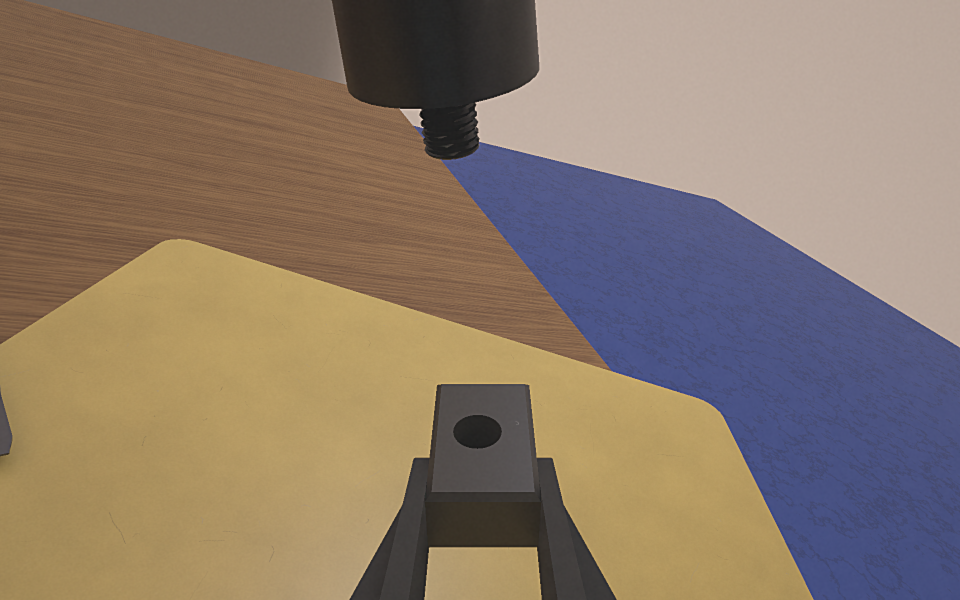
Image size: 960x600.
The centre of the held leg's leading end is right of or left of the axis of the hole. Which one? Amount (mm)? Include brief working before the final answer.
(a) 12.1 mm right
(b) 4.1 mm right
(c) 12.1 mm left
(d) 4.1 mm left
Tip at (452, 148), hole at (477, 431)
Gap along the axis ≈ 67.5 mm
Pushed straight in, it lands at (459, 433)
Its miss has a component of 17.6 px left
Scale that way ≈ 4.26 px/mm
Offset = 17.6 / 4.26 = 4.1 mm
=> d

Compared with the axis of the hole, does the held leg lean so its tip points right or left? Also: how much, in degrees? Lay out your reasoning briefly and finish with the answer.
Tip at (452, 148)
20 mm back along its center line: (437, 28)
If it were straight, that would be at (449, 25)
The difference has a component of 11.2 px left
At about 6.32 px/mm, that's 11.2 / 6.32 = 1.8 mm
Its back end leans asin(1.8 / 20) = 5° that way, so its tip points right
=> Right, 5°

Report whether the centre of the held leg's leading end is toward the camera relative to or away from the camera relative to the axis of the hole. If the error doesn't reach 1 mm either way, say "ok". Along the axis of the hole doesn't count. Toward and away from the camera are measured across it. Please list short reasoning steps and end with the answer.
Tip at (452, 148), hole at (477, 431)
Gap along the axis ≈ 67.5 mm
Pushed straight in, it lands at (459, 433)
Its miss has a component of 2.0 px toward the camera
Scale that way ≈ 2.97 px/mm
Offset = 2.0 / 2.97 = 0.7 mm
=> ok

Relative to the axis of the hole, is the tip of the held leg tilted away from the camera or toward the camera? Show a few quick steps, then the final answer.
If it were straight, the held leg would be seen about 73° from end-on
It's seen about 67° from end-on
Its back end leans 73 - 67 = 6° toward the camera, so its tip points away from the camera
=> Away

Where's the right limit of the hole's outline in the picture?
(501, 430)

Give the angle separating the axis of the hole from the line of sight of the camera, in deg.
47°

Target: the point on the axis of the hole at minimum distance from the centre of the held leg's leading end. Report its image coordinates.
(475, 147)
